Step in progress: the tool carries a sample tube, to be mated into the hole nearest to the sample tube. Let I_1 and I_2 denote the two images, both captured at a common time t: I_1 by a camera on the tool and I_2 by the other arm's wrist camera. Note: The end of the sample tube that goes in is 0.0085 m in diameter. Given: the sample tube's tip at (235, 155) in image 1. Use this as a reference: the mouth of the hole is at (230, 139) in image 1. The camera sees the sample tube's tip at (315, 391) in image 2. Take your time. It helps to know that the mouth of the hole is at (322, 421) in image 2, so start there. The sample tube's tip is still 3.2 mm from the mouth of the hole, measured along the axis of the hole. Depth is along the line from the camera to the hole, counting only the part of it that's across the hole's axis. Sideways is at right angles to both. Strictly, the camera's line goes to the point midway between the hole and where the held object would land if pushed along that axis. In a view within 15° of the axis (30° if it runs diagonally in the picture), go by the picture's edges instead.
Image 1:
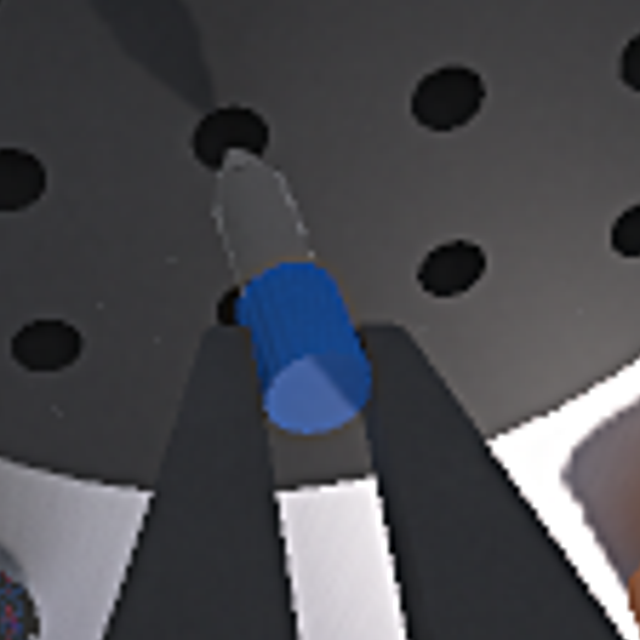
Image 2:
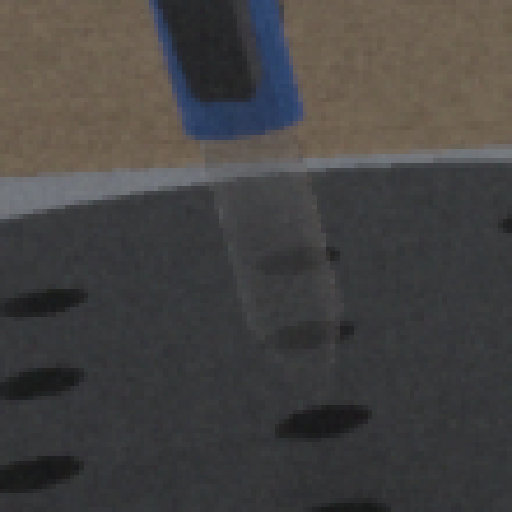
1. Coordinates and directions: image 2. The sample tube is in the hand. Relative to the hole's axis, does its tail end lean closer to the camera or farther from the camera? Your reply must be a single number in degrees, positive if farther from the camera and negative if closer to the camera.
2

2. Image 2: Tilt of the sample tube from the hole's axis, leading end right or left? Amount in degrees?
0°

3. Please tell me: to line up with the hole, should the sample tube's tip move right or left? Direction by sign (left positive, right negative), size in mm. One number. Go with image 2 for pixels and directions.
0.0
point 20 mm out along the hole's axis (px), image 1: (261, 244)
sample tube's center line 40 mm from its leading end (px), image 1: (318, 393)
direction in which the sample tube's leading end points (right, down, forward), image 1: [-0.09, -0.55, 0.83]
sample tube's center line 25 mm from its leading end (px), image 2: (249, 140)
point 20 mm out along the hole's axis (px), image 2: (270, 226)
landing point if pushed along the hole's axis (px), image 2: (323, 421)
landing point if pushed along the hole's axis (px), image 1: (230, 139)
